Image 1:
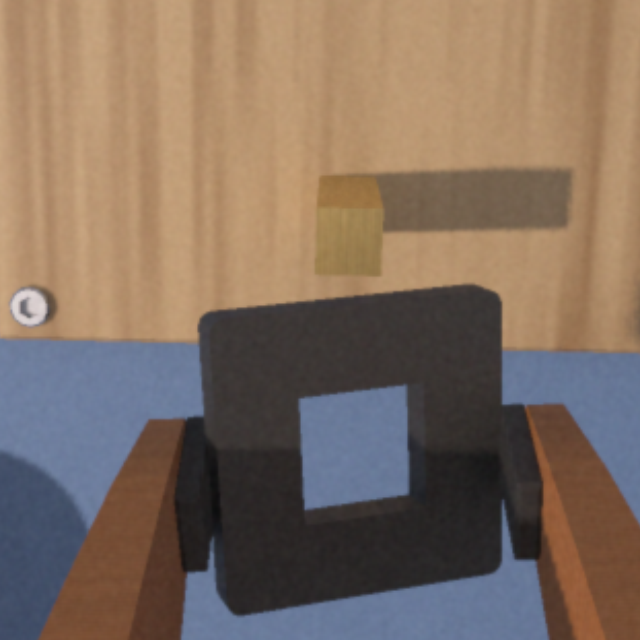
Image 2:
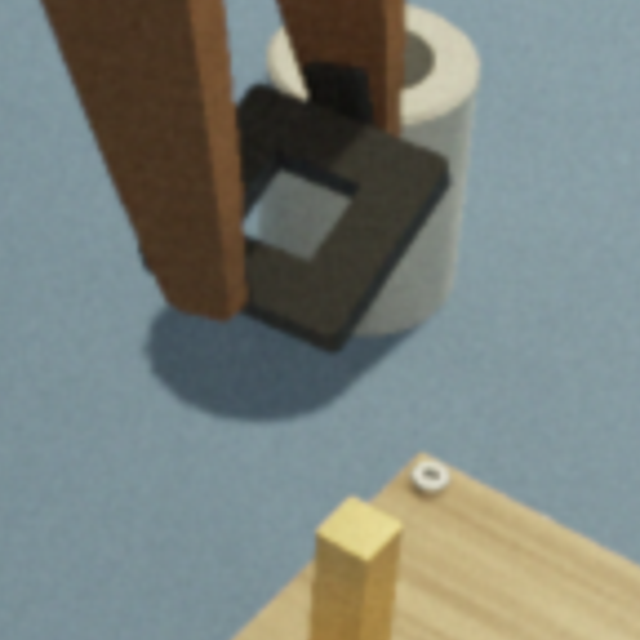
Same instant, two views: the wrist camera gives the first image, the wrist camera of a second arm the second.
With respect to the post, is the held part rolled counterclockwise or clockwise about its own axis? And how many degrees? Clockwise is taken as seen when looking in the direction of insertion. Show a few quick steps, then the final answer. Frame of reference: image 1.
Across its leading end, its midline runs from x=343, y=296 to x=353, y=579
Matched to the post, that would run from x=352, y=295 to x=344, y=580
So it's rolled about 4° counterclockwise
Answer: 4 degrees counterclockwise
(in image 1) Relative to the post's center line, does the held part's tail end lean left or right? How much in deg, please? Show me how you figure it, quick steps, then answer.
Leading end at x=348, y=442
10 mm back along its center line: x=385, y=469
If it were straight, that would be at x=349, y=472
The difference has a component of 35.7 px right
At about 10.85 px/mm, that's 35.7 / 10.85 = 3.3 mm
Its tail end leans asin(3.3 / 10) = 19° that way, so its leading end points left
Answer: 19 degrees right
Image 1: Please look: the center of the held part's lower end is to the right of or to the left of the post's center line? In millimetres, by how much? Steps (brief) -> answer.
Leading end at x=348, y=442, post at x=349, y=242
Gap along the axis ≈ 45.8 mm
Pushed straight on, it lands at x=345, y=345
Its miss has a component of 2.7 px left
Scale that way ≈ 7.9 px/mm
Offset = 2.7 / 7.9 = 0.3 mm
Answer: 0.3 mm left
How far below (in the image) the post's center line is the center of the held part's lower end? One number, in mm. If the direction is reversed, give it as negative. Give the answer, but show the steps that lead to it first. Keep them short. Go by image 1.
Leading end at x=348, y=442, post at x=349, y=242
Gap along the axis ≈ 45.8 mm
Pushed straight on, it lands at x=345, y=345
Its miss has a component of 103.2 px toward the bottom of the picture
Scale that way ≈ 7.9 px/mm
Offset = 103.2 / 7.9 = 13.1 mm
Answer: 13.1
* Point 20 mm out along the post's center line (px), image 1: x=350, y=267
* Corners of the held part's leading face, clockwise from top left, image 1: x=195, y=311, x=482, y=281, x=483, y=558, x=216, y=602
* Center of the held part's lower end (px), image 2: x=297, y=224
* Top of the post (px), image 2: x=359, y=528
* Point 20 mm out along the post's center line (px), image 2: x=369, y=420
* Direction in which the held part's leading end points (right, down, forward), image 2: [0.18, 0.53, 0.83]
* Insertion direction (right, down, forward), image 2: [-0.01, 0.75, 0.66]
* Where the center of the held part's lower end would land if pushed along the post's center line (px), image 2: x=280, y=484
